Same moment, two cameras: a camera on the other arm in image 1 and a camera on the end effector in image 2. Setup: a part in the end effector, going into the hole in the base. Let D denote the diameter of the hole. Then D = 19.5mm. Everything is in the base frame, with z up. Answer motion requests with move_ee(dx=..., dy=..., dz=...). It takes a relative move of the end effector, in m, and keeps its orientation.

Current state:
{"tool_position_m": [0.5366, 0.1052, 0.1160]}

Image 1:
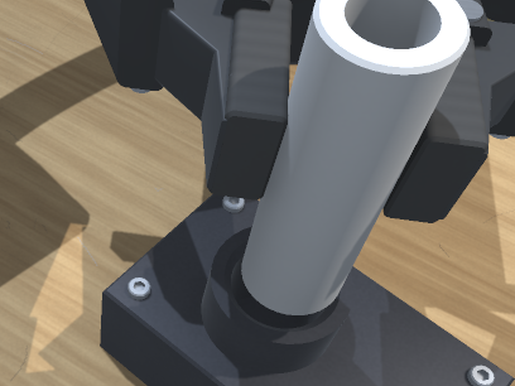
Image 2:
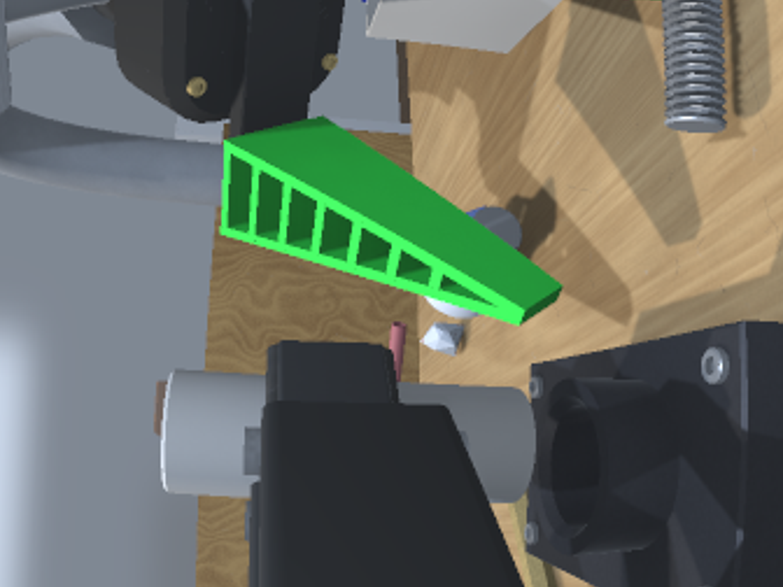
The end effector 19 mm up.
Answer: move_ee(dx=0.0000, dy=0.0000, dz=0.0190)
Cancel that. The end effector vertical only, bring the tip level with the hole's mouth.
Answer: move_ee(dx=0.0000, dy=0.0000, dz=-0.0087)
